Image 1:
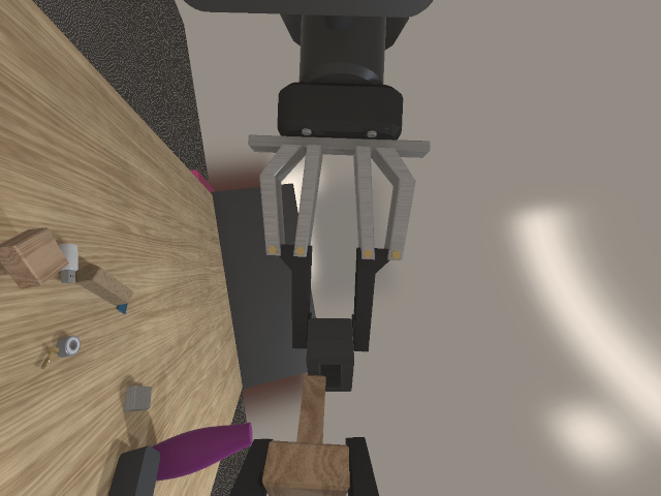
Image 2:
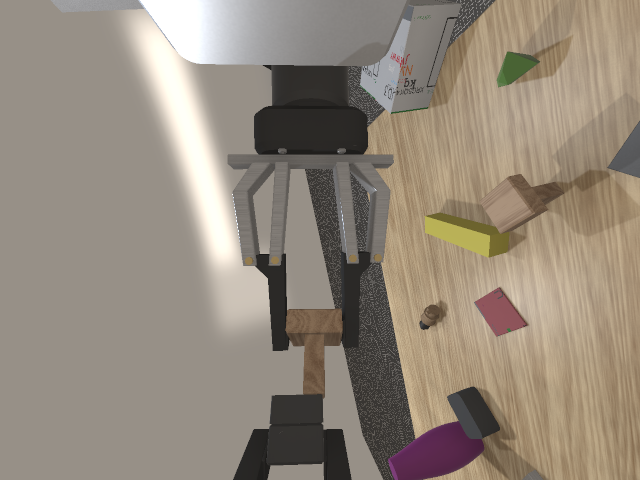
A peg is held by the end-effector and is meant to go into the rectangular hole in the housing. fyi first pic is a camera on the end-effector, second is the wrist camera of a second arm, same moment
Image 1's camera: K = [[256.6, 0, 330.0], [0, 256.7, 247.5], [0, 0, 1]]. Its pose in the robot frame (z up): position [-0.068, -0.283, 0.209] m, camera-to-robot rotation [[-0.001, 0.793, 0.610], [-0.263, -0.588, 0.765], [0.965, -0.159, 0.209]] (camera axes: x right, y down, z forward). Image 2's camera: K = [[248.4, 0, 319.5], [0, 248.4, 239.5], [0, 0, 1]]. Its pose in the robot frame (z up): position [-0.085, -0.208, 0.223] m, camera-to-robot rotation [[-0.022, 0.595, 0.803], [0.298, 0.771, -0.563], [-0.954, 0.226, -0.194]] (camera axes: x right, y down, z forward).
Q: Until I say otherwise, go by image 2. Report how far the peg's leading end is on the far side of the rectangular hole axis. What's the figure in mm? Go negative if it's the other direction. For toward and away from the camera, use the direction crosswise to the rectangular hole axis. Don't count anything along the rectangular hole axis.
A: 8.3

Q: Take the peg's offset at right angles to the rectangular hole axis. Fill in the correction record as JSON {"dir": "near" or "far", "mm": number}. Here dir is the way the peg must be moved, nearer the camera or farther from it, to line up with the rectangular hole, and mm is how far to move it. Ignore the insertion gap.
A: {"dir": "near", "mm": 8.3}

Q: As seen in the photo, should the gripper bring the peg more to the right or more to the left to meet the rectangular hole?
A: It should bring it more to the left.

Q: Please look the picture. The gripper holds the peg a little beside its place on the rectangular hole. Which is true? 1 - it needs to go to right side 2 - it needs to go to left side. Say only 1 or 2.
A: 2

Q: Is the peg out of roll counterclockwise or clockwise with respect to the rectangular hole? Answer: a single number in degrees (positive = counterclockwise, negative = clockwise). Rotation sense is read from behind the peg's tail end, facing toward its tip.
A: -3

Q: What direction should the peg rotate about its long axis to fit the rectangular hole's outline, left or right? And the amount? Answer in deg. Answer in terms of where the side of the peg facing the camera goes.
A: right, 3°

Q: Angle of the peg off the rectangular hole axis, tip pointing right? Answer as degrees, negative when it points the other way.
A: -1
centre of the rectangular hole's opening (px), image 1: (330, 376)
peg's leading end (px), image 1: (315, 384)
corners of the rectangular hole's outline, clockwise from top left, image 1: (318, 364), (341, 364), (341, 386), (320, 386)
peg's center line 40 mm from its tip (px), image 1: (307, 483)
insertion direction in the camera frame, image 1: [0.01, -0.61, 0.79]
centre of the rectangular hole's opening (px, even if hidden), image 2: (298, 398)
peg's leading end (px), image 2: (314, 397)
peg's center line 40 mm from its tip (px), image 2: (315, 324)
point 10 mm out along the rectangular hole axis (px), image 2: (299, 376)
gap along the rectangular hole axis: 0.5 mm
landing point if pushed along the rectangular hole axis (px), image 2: (314, 398)
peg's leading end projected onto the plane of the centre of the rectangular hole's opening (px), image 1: (315, 383)

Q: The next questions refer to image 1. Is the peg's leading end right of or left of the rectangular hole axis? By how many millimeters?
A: left, 8.0 mm

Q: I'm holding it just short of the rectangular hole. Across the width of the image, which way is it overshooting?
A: To the left.
